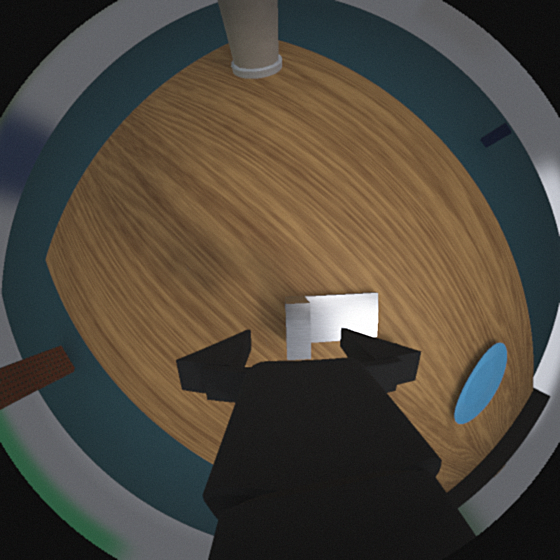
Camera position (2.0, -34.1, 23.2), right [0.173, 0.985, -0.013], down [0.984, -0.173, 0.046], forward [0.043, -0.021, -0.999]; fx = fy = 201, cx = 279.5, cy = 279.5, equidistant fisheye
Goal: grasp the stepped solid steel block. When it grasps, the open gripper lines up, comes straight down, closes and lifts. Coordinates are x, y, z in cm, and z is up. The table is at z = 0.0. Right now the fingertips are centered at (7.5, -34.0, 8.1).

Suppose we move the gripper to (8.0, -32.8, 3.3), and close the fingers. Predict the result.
It's held firmly, and lifts cleanly.

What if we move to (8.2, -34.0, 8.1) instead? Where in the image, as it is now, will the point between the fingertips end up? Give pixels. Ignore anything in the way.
(297, 347)

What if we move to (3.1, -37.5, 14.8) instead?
(210, 308)

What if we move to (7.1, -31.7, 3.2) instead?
(314, 315)

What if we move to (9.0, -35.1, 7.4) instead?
(285, 354)

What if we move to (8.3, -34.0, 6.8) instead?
(296, 342)

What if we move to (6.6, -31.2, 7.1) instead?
(326, 319)

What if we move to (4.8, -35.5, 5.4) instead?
(273, 303)
